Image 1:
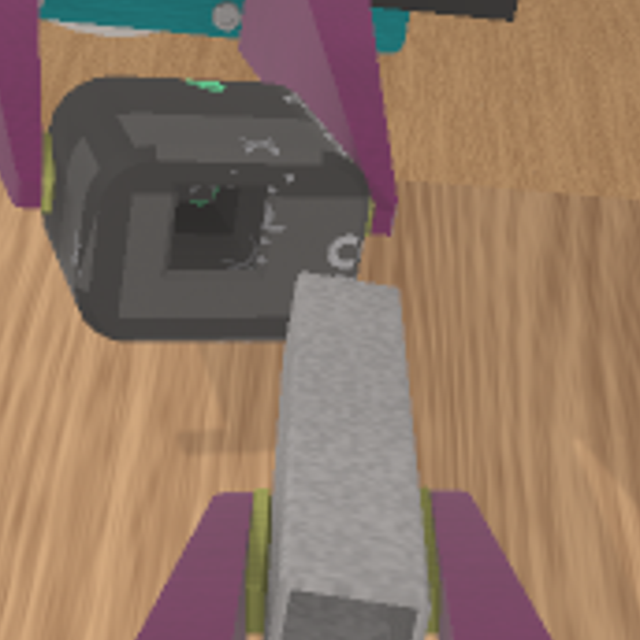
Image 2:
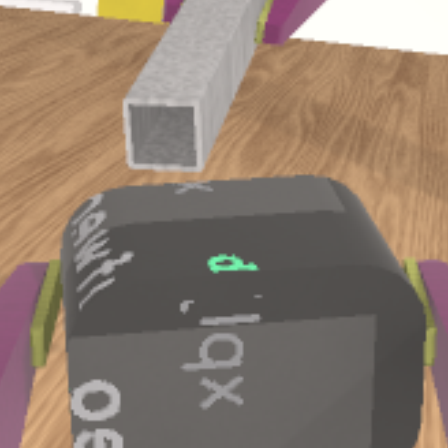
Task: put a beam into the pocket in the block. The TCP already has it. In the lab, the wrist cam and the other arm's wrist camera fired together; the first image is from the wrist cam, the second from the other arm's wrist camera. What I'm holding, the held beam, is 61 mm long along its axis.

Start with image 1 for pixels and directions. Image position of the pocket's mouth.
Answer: [219, 232]
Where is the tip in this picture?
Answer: [340, 327]
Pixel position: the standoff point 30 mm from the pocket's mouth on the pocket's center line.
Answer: [299, 361]
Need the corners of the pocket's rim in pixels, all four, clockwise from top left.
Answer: [180, 188], [270, 190], [257, 274], [169, 273]
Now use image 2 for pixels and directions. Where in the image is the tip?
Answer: [162, 135]
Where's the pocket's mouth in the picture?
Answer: [227, 258]
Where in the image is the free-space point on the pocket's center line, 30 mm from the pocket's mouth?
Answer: [193, 157]
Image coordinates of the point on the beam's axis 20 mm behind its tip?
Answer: [195, 73]
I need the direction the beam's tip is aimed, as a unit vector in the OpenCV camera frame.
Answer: [-0.19, 0.45, -0.87]
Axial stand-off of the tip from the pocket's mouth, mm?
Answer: 29 mm
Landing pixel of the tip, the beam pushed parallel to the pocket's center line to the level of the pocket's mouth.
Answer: [191, 231]
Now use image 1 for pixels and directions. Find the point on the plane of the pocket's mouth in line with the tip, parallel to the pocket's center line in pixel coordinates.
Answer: [257, 204]
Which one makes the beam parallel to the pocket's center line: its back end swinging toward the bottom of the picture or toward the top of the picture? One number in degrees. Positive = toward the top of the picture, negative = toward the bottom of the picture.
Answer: -9
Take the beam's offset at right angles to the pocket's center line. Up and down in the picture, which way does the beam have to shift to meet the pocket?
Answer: Down
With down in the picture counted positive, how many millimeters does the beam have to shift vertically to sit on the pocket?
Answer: 3 mm
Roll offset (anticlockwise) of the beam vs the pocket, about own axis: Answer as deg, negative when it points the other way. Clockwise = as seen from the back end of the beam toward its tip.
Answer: -2
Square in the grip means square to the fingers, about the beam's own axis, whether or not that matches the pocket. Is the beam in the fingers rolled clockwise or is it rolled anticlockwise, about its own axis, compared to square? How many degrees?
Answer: 10° clockwise
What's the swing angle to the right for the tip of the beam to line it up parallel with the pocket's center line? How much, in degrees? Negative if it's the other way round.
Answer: -18
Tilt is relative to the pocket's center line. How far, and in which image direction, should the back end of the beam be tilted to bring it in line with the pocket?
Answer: 18° to the right
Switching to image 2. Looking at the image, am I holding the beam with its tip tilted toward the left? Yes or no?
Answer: Yes
